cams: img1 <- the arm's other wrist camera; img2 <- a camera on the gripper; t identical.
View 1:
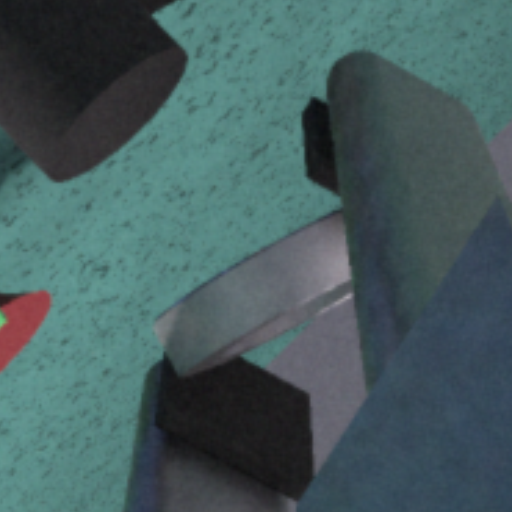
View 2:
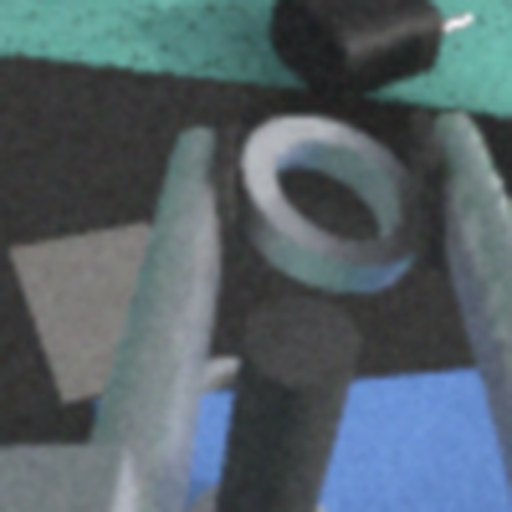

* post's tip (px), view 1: (118, 116)
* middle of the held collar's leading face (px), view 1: (279, 256)
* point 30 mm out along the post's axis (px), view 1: (367, 379)
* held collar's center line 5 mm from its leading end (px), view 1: (307, 308)
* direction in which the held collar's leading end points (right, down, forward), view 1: [-0.47, -0.87, 0.13]
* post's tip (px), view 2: (301, 340)
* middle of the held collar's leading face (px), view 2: (320, 216)
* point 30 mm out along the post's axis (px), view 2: (337, 171)
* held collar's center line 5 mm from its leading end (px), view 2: (337, 189)
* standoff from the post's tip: 1.7 cm
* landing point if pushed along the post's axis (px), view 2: (302, 306)
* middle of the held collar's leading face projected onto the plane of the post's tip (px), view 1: (145, 116)

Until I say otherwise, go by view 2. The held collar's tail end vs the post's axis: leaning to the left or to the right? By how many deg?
15° right

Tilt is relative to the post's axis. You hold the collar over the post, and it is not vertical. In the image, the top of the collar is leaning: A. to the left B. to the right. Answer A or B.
B

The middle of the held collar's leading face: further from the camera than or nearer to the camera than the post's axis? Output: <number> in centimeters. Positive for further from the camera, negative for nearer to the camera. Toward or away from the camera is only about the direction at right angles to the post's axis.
0.6

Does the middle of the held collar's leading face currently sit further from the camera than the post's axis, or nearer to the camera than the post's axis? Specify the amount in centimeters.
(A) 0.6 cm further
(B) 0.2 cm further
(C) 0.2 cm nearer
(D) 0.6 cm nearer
A

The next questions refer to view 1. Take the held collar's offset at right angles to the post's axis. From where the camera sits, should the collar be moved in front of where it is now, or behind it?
in front

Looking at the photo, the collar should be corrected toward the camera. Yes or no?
Yes
